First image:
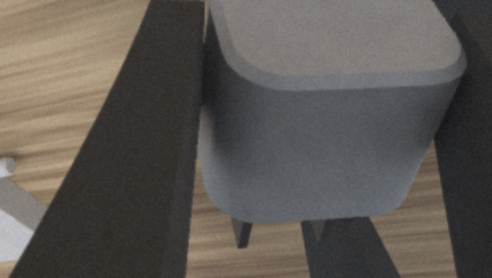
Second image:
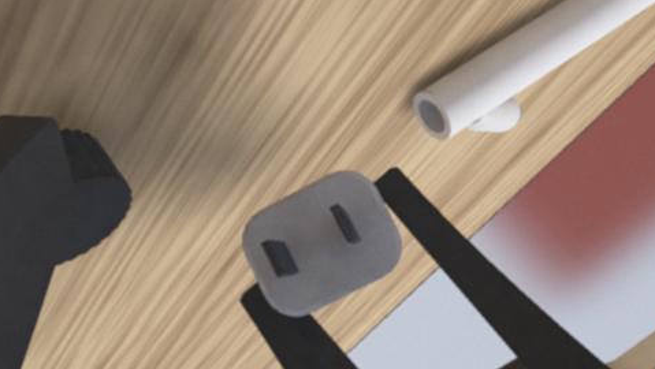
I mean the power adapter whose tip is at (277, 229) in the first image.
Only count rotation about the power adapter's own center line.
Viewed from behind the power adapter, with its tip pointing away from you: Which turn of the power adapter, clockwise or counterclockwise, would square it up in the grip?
Clockwise
